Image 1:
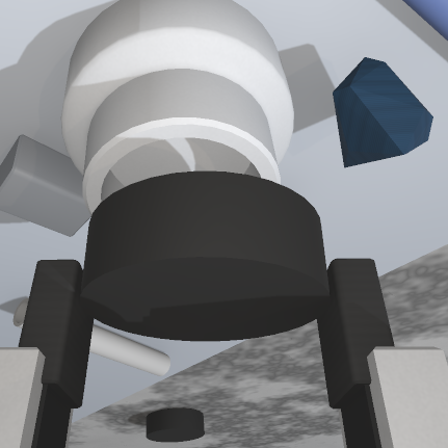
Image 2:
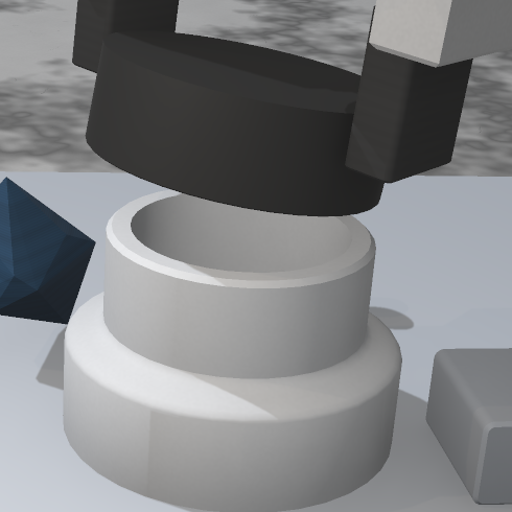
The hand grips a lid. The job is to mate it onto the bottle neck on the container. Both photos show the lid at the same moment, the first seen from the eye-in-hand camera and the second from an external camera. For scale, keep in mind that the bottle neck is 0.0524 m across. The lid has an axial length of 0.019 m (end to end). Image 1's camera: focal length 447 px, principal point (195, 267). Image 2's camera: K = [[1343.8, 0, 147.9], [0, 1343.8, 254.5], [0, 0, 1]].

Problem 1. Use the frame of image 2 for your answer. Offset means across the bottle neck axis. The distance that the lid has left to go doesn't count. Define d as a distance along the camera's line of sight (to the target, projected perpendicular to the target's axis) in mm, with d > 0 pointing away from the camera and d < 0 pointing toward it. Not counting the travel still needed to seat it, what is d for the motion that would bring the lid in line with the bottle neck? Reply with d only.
-5.0
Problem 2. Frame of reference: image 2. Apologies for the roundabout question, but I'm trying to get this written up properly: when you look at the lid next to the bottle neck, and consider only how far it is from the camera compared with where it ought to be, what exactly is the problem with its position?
It's too far from the camera
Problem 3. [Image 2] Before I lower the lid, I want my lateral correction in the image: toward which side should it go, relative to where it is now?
The right.
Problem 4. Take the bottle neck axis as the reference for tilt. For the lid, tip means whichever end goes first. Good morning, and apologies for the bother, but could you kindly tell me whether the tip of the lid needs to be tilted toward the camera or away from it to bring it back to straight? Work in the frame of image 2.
Away
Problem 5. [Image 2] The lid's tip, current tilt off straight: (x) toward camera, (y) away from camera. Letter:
x
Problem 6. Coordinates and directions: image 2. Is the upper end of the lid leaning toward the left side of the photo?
No
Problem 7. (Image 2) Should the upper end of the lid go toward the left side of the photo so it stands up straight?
Yes
